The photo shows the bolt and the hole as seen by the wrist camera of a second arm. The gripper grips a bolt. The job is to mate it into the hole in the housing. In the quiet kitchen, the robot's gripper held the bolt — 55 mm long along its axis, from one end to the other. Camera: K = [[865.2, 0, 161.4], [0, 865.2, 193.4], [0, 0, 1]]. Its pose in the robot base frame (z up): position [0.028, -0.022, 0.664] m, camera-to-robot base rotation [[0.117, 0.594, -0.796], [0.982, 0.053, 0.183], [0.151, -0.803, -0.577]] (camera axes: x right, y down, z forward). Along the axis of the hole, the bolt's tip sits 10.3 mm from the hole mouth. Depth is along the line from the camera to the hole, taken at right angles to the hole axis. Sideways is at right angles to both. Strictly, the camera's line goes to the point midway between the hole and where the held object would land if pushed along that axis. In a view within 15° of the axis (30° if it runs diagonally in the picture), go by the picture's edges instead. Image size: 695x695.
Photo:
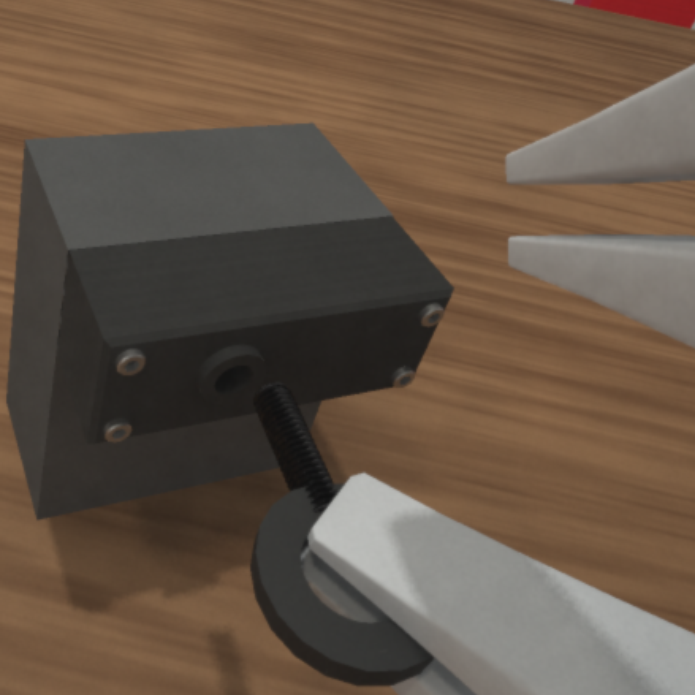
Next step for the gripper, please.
Tilt the bolt's back end 4° right and 4° to the far side, pivoting on its tip. Move the bolt 5 mm left and 4 mm to the far side. Then guide it straight in.
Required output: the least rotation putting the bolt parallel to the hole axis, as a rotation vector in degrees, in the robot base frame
[0, 1, 6]
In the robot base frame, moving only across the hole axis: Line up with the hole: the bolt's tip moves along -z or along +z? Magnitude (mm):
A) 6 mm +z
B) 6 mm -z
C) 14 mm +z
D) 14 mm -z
B
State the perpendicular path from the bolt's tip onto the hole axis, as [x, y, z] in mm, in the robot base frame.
[0.5, -2.1, -6.4]
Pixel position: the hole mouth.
[234, 380]
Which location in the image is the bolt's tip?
[271, 395]
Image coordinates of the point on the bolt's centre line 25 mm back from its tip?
[319, 504]
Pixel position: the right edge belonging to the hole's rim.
[252, 370]
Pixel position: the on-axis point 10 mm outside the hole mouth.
[253, 417]
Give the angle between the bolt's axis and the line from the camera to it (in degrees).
54
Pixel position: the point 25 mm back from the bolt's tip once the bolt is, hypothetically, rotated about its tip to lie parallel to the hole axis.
[331, 503]
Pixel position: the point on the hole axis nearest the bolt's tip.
[254, 418]
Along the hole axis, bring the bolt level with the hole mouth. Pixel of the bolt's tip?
[250, 357]
